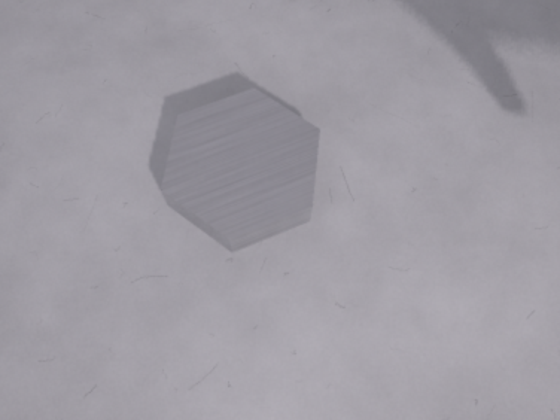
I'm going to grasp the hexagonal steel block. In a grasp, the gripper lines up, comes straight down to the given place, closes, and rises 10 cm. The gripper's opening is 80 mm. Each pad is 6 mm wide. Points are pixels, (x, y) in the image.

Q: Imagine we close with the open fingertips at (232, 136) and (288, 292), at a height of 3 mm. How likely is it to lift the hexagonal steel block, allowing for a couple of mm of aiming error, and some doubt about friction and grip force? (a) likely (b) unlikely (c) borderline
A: b
